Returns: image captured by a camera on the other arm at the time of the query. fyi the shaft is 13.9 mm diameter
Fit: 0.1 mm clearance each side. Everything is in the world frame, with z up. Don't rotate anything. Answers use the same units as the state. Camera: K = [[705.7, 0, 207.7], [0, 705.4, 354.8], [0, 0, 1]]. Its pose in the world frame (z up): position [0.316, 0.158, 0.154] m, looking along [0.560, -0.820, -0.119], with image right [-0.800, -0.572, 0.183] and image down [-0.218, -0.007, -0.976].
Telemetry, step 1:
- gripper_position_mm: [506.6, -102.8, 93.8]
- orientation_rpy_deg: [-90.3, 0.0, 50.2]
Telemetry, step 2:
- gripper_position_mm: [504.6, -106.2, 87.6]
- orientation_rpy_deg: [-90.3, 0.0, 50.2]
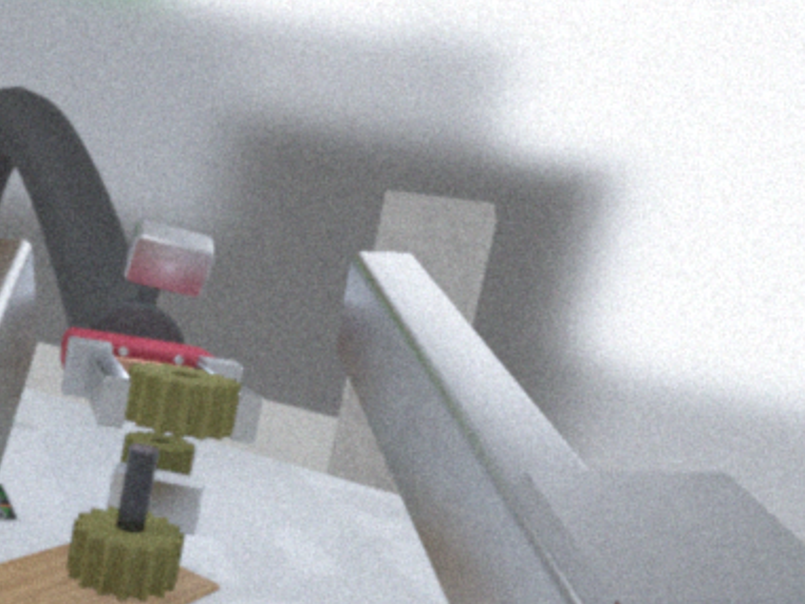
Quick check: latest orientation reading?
[-90.3, 0.0, 50.2]

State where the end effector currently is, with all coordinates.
[504.6, -106.2, 87.6]

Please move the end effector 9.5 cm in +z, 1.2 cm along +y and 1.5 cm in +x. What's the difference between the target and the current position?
[15.0, 12.0, 95.0]
